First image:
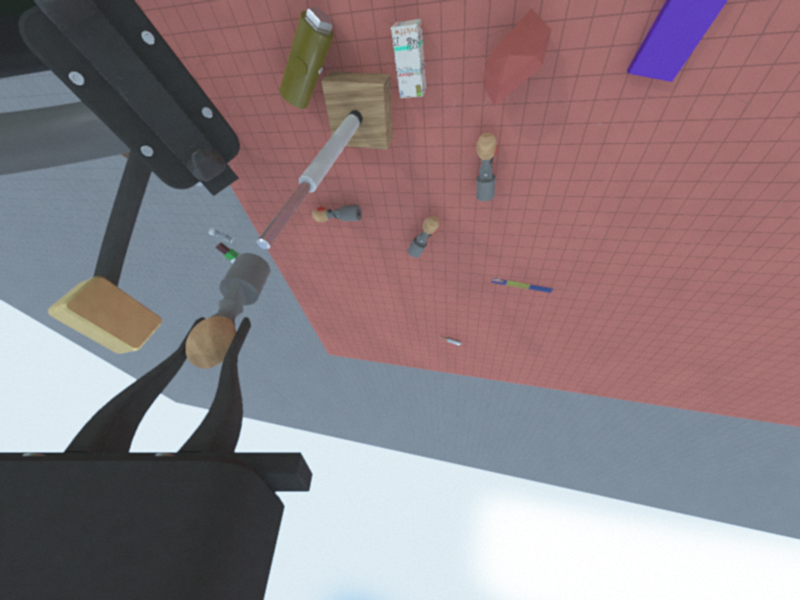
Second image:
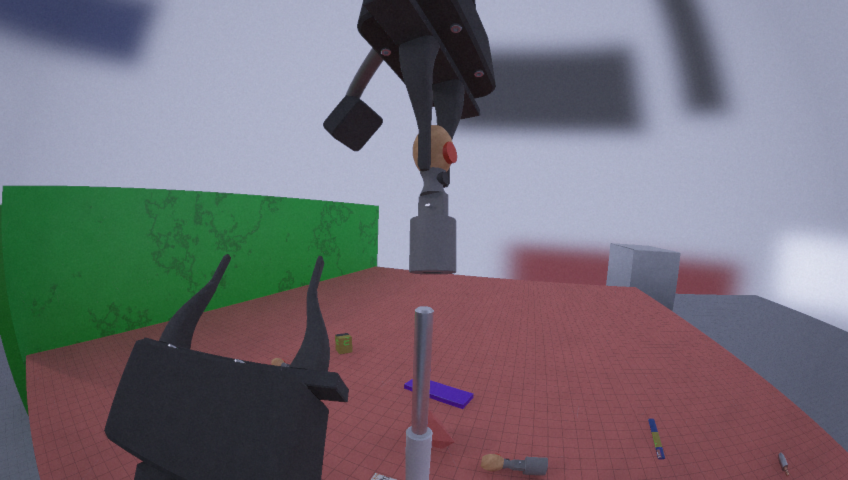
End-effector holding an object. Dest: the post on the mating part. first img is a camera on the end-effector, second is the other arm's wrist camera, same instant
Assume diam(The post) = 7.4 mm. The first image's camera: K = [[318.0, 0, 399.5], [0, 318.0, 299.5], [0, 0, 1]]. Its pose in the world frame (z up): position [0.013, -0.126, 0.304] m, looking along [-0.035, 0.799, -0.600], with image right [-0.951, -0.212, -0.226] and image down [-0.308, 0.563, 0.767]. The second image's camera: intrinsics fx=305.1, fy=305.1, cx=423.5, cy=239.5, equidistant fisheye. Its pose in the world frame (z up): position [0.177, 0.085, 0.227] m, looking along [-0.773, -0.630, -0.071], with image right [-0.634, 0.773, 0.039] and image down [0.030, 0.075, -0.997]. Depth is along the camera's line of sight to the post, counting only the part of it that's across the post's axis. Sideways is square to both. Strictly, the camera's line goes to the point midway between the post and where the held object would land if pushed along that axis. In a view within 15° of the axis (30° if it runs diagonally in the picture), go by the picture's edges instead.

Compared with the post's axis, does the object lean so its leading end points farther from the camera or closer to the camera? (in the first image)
farther
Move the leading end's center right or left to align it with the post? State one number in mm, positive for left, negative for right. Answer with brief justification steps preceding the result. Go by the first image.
Leading end at (253,266), post at (262,245)
Gap along the axis ≈ 14.1 mm
Pushed straight on, it lands at (265,248)
Its miss has a component of 4.6 px right
Scale that way ≈ 1.97 px/mm
Offset = 4.6 / 1.97 = 2.3 mm
So: 2.3
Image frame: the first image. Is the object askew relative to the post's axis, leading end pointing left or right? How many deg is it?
left, 4°
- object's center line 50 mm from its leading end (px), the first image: (213,340)
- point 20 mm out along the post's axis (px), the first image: (243,270)
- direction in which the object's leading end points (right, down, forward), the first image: [0.00, -0.69, 0.72]
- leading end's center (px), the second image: (432,272)
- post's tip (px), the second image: (424,308)
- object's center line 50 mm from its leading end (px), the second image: (433,152)
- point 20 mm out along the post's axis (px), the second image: (426,257)
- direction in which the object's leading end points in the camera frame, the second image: [-0.01, 0.98, -0.19]
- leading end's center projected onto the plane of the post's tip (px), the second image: (431,308)
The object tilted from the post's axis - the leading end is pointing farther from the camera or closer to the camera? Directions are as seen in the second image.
closer
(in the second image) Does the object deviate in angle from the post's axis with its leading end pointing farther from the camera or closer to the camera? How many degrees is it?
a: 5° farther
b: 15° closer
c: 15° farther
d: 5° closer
b
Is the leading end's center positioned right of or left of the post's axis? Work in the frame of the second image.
right
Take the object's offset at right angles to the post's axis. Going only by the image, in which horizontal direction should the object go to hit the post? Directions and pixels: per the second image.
Leftward
